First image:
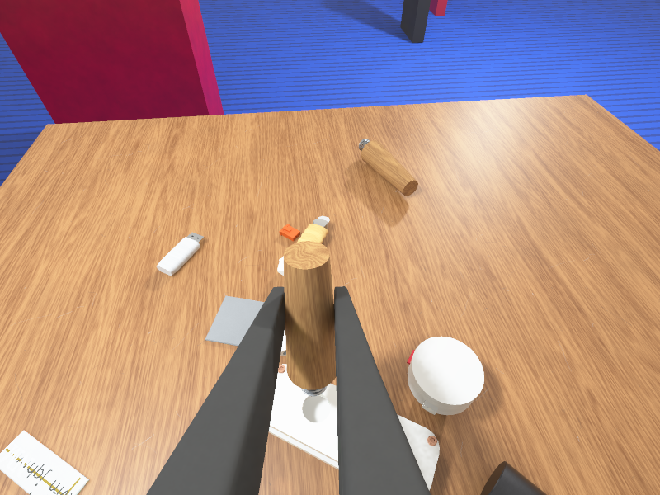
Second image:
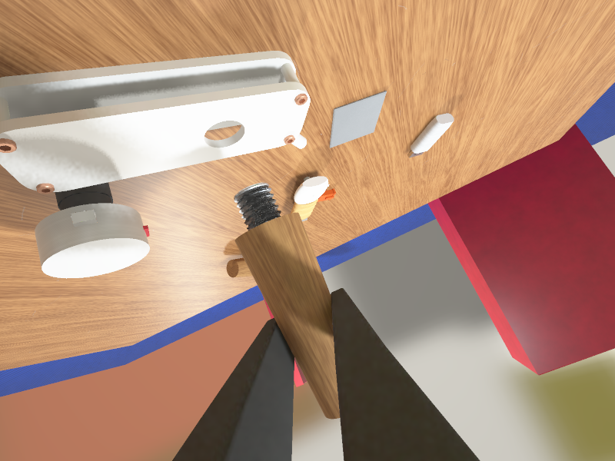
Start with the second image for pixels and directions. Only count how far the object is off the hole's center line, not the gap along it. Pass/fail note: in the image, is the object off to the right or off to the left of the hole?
Off to the right
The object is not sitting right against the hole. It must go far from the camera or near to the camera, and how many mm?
Near to the camera, by 3.7 mm.
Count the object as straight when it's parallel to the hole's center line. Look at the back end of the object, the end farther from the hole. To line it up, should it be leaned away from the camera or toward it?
Toward it
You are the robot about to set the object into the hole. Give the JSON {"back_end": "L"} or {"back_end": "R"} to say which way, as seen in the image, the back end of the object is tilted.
{"back_end": "R"}
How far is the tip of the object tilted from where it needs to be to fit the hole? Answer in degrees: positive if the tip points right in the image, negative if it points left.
-2.7°
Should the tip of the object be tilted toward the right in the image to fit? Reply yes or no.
yes
